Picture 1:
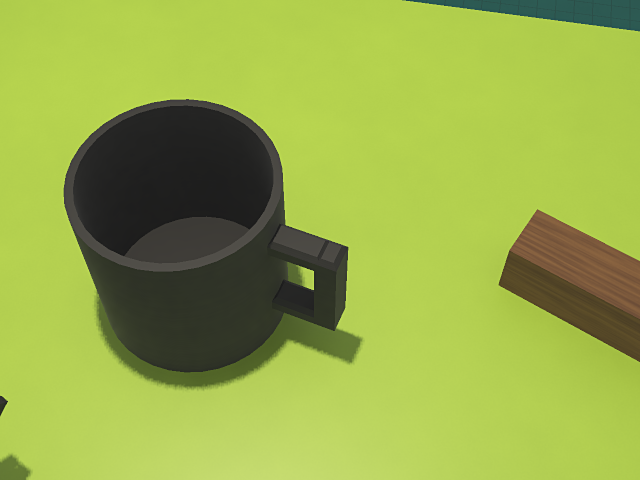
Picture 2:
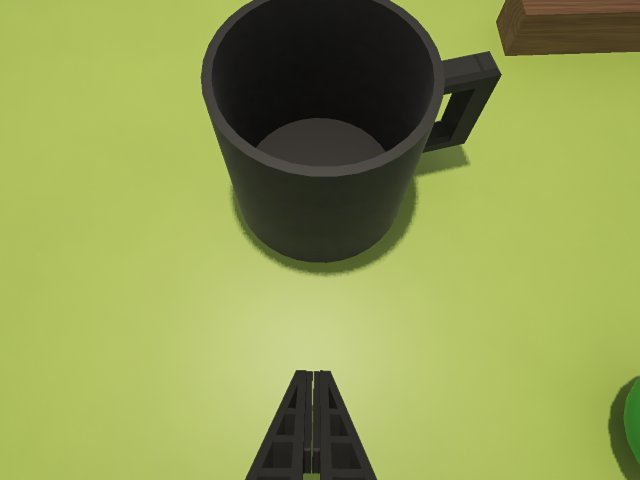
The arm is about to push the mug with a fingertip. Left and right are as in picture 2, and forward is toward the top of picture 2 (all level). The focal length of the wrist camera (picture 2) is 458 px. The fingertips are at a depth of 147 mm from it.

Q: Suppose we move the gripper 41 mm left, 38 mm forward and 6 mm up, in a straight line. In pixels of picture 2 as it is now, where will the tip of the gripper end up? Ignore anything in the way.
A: (191, 262)

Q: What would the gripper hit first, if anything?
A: Nothing

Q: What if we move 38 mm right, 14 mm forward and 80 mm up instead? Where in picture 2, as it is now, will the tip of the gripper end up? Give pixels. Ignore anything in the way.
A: (533, 253)

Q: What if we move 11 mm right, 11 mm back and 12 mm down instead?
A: (345, 416)

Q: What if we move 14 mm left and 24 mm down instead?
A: (275, 386)

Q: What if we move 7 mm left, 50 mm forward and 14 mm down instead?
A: (294, 250)

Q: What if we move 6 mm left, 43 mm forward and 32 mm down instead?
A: (298, 280)

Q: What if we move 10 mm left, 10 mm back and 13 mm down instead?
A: (284, 416)
